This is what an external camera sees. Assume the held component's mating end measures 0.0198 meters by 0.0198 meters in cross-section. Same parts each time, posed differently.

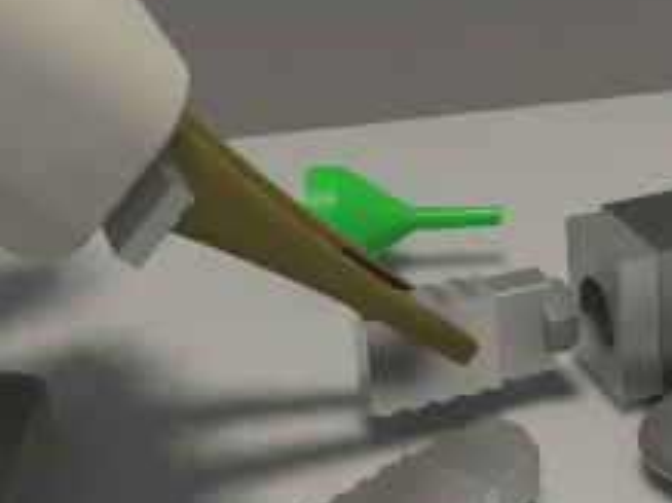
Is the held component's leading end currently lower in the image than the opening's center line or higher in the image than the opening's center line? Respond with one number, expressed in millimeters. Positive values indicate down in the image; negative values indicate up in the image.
-2.7
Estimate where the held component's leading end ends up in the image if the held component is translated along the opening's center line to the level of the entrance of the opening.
(588, 308)

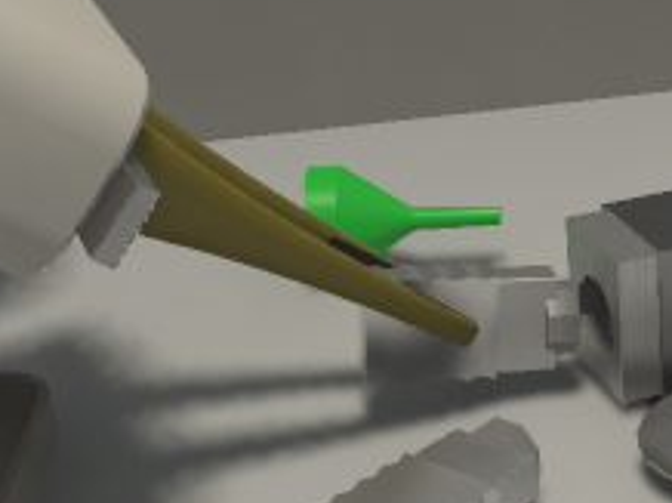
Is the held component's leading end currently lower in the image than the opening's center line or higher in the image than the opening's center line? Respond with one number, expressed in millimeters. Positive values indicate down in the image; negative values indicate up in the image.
-1.5
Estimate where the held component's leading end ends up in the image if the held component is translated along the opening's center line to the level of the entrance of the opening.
(585, 313)

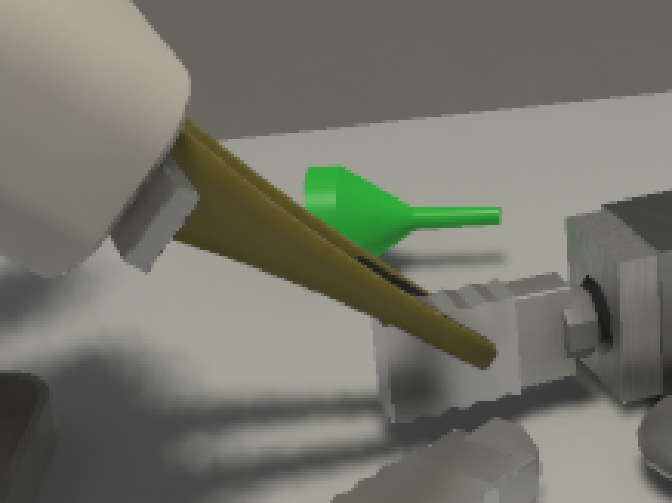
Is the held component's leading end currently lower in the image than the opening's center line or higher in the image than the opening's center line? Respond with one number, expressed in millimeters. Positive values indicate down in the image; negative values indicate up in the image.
0.0
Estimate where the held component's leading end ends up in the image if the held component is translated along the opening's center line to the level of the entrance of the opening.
(595, 316)

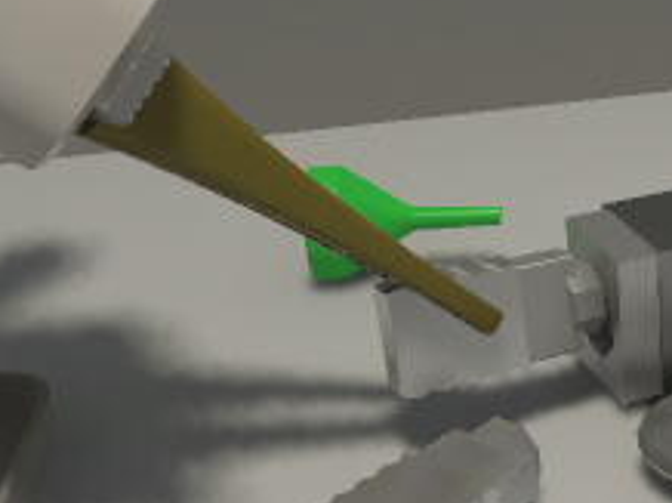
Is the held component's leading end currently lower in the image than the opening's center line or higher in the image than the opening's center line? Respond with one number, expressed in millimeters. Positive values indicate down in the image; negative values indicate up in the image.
-6.4
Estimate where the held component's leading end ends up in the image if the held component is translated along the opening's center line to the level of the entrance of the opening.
(595, 293)

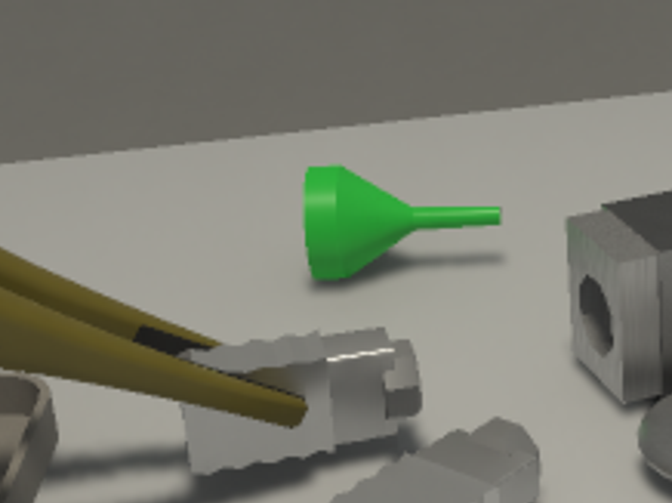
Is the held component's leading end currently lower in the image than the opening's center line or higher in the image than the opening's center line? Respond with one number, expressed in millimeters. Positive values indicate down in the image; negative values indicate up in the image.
+4.9
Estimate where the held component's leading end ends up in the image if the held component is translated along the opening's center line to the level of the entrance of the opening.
(603, 332)
